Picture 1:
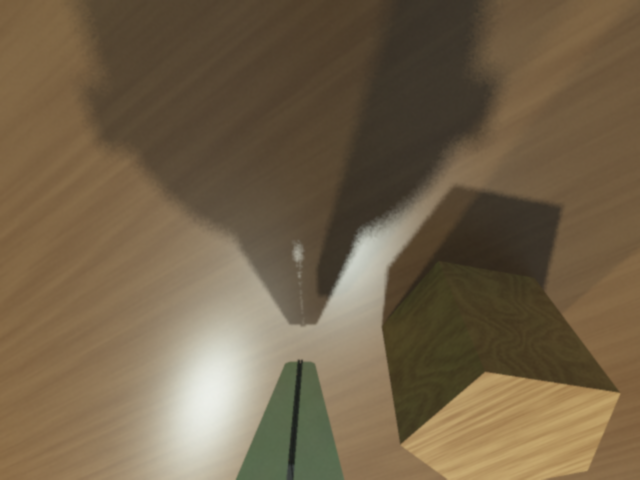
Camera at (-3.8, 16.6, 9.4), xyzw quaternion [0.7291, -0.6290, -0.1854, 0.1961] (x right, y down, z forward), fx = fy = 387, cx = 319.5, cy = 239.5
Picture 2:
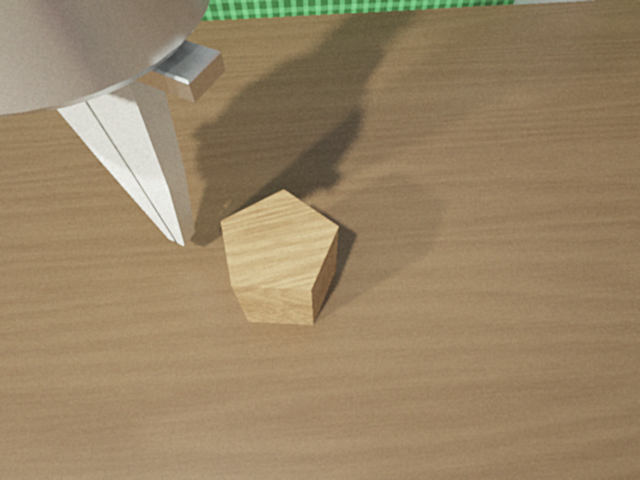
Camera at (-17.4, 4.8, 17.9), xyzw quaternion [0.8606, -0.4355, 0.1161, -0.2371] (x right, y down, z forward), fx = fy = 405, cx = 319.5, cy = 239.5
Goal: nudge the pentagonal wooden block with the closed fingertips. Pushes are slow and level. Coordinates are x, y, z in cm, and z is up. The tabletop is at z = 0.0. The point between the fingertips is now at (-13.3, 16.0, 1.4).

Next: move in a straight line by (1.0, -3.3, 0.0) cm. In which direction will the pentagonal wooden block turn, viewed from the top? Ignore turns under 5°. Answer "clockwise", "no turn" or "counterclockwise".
no turn

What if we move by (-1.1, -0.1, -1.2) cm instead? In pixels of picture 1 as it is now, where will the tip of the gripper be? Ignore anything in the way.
(301, 362)

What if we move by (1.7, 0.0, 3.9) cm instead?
(298, 472)

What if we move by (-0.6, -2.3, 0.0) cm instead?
(370, 390)

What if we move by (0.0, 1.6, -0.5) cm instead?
(251, 351)

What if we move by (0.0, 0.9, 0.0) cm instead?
(271, 365)
